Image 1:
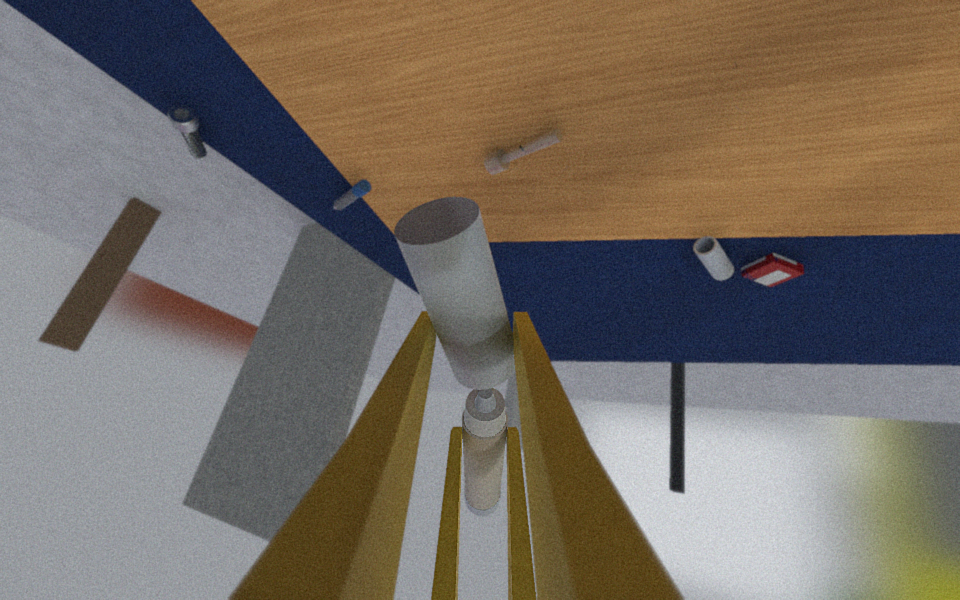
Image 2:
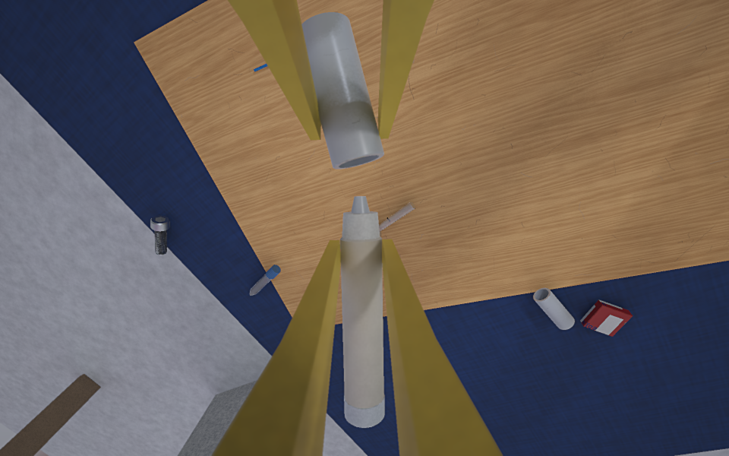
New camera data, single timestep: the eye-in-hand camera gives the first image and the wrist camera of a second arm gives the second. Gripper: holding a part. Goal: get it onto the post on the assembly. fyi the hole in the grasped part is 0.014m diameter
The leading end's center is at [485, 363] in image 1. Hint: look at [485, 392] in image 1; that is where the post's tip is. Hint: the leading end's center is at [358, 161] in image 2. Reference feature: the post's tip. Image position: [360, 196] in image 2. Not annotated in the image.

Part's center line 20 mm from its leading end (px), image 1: [466, 307]
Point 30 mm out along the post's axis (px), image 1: [487, 321]
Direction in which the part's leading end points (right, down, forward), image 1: [0.22, 0.75, 0.63]
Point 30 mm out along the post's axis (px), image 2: [358, 102]
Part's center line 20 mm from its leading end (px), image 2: [343, 102]
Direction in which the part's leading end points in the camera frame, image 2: [0.26, 0.97, 0.04]
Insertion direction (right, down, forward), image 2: [0.02, 0.99, 0.12]
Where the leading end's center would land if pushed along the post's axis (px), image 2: [359, 196]
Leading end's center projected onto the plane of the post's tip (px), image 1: [484, 387]

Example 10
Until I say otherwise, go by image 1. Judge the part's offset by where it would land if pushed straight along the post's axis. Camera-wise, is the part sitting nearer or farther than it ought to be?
farther

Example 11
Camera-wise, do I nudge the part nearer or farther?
nearer

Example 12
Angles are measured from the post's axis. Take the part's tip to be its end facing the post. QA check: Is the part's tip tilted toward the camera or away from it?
The tip is tilted 4.6° toward the camera.

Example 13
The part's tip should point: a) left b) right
a

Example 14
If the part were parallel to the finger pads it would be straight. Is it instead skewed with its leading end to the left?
No
